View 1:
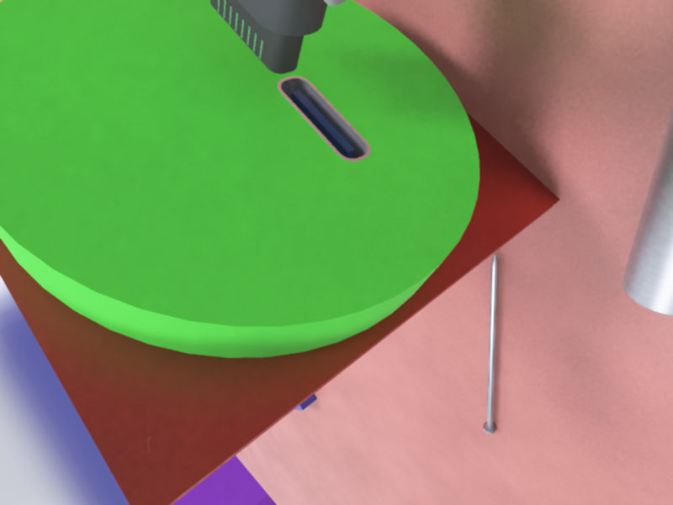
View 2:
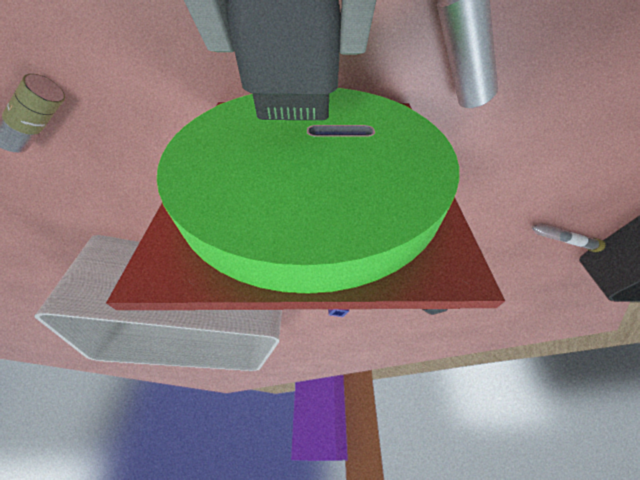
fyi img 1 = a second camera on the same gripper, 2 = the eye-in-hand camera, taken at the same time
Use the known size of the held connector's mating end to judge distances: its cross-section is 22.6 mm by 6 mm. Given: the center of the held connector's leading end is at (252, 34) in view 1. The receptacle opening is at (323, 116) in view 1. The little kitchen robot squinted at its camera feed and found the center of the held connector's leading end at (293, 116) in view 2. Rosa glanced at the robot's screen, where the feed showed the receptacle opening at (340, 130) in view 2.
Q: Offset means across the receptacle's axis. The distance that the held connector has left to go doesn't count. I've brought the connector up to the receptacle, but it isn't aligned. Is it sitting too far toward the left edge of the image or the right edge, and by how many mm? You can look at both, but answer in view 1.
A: The left edge, 16.1 mm
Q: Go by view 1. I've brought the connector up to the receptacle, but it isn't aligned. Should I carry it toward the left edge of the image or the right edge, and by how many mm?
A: The right edge, 16.1 mm
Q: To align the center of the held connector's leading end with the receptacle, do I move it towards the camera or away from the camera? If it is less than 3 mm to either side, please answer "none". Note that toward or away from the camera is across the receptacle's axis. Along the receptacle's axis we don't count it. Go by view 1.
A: towards
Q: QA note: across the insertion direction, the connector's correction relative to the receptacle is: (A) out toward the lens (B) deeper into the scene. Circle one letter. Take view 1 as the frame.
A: A
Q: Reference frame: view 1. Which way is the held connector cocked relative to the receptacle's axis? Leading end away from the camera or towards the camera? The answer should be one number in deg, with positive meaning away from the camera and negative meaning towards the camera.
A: 0
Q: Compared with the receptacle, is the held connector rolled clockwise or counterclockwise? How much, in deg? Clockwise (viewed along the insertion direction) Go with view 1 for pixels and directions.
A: clockwise, 1°
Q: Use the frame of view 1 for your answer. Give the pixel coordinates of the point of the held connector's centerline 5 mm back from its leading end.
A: (255, 8)
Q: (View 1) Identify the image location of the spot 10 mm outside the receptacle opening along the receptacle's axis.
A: (336, 74)
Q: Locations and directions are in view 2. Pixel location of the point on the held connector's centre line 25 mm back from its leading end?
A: (284, 13)
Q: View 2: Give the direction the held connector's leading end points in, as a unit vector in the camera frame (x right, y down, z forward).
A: [-0.01, 0.64, 0.77]
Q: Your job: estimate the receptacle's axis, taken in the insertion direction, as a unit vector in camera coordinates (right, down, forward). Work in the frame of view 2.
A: [-0.01, 0.64, 0.77]
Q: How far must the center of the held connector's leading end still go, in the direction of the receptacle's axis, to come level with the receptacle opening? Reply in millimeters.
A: 8.7 mm
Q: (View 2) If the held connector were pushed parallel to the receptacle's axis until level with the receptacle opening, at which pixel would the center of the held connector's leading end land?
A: (295, 141)
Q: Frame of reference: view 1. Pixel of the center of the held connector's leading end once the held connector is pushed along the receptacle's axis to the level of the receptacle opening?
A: (247, 74)
